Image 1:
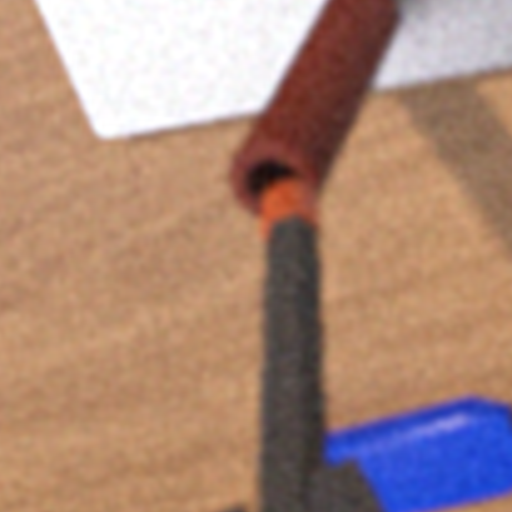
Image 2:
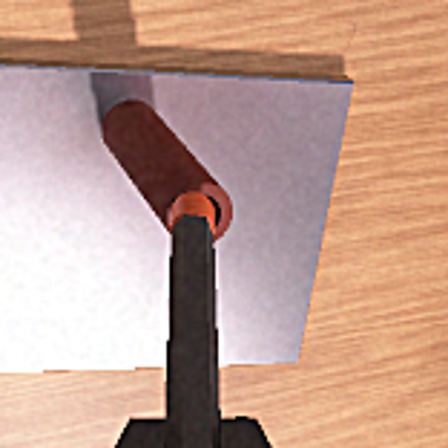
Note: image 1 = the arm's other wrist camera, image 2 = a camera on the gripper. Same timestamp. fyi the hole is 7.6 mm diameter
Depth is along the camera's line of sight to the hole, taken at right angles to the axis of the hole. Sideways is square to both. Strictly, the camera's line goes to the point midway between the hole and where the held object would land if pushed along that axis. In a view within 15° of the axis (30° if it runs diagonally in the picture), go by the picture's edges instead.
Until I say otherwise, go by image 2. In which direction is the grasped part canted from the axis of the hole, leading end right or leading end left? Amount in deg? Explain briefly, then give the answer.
Leading end at (192, 208)
50 mm back along its center line: (192, 369)
If it were straight, that would be at (309, 356)
The difference has a component of 111.6 px left
At about 7.21 px/mm, that's 111.6 / 7.21 = 15.5 mm
Its rear end leans asin(15.5 / 50) = 18° that way, so its leading end points right
So: 18 degrees right

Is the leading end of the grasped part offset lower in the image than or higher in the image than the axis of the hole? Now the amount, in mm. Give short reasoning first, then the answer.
Leading end at (192, 208), hole at (199, 215)
Gap along the axis ≈ 2.0 mm
Pushed straight in, it lands at (188, 204)
Its miss has a component of 13.2 px up in the image
Scale that way ≈ 5.44 px/mm
Offset = 13.2 / 5.44 = 2.4 mm
So: 2.4 mm higher

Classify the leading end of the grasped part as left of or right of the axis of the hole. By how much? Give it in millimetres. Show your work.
Leading end at (192, 208), hole at (199, 215)
Gap along the axis ≈ 2.0 mm
Pushed straight in, it lands at (188, 204)
Its miss has a component of 11.2 px left
Scale that way ≈ 5.67 px/mm
Offset = 11.2 / 5.67 = 2.0 mm
So: 2.0 mm left

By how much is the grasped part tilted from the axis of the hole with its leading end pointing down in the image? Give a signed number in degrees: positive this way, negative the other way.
-1
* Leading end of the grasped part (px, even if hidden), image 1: (291, 205)
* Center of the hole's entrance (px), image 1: (273, 184)
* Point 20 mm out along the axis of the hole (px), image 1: (223, 279)
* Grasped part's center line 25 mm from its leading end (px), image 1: (292, 304)
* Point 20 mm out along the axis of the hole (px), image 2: (240, 266)
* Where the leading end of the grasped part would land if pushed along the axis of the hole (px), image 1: (296, 196)
